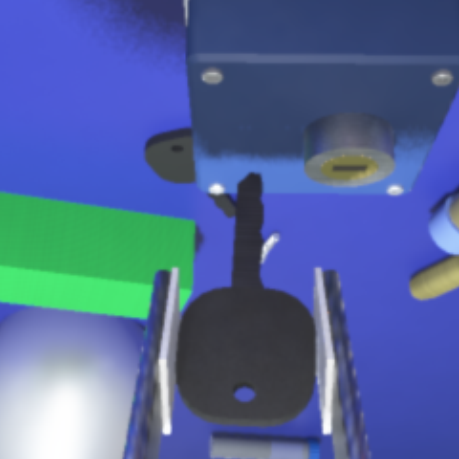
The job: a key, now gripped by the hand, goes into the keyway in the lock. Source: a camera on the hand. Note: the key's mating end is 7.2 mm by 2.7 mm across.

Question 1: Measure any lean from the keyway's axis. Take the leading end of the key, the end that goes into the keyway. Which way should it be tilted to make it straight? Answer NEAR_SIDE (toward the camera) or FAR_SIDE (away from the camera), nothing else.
NEAR_SIDE

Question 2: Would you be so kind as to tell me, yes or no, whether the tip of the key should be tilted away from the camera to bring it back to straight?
No

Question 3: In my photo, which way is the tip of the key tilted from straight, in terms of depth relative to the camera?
Away from the camera

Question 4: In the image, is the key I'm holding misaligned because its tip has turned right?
Yes

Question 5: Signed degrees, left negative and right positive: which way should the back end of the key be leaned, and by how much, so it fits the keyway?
+2°

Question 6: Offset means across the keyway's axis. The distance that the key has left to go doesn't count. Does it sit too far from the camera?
No.

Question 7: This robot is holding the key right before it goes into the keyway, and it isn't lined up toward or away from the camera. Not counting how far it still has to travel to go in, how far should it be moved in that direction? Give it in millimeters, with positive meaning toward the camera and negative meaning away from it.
-16.7 mm

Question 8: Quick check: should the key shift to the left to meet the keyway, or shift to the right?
It should shift to the right.

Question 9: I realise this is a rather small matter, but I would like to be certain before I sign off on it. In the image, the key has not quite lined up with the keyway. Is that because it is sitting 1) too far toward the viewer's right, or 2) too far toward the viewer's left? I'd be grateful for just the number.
2
